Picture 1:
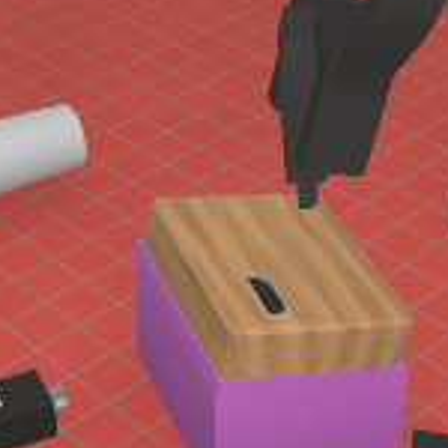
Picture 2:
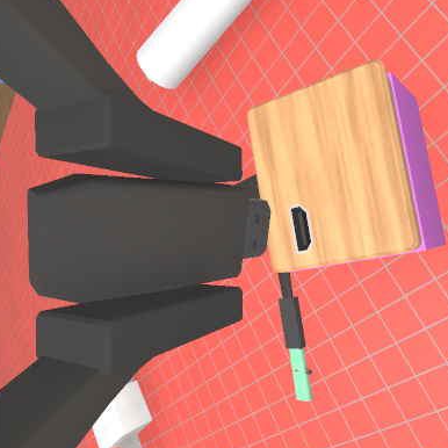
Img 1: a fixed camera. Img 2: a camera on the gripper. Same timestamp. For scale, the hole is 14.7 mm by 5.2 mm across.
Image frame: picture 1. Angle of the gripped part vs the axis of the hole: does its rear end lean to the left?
Yes

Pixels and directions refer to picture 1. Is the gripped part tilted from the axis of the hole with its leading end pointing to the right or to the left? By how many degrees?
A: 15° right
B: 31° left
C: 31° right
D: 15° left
A

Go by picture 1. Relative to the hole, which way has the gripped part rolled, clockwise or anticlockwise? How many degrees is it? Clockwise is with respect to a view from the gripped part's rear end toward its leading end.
24° clockwise

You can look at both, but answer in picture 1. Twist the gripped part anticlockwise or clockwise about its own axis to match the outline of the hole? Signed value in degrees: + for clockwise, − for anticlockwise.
-24

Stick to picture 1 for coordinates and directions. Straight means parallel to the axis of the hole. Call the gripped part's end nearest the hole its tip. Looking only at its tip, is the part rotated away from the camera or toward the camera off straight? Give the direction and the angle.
Away from the camera, 9°
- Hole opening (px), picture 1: [267, 295]
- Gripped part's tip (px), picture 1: [308, 191]
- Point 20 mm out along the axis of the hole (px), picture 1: [286, 225]
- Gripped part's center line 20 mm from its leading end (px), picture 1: [303, 119]
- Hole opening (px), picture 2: [301, 228]
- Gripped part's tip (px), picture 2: [263, 228]
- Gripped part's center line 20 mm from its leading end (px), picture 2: [188, 232]
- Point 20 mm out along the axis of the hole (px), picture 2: [272, 227]
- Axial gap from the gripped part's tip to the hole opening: 29.9 mm
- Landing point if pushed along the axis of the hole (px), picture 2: [309, 229]
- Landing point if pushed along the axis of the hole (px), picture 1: [279, 297]

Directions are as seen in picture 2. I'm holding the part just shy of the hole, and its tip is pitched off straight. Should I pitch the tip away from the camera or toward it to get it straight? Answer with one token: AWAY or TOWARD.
AWAY
